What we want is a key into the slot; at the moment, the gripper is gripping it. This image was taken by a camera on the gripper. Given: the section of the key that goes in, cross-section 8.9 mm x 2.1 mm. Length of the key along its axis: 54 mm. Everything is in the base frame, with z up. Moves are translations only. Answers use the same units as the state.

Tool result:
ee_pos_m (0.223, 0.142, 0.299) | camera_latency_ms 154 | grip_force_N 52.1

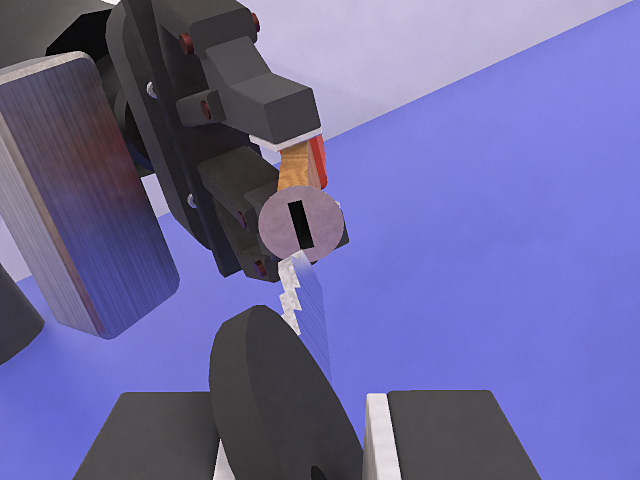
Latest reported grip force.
52.1 N

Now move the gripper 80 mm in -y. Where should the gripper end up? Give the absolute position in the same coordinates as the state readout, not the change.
(0.223, 0.062, 0.299)
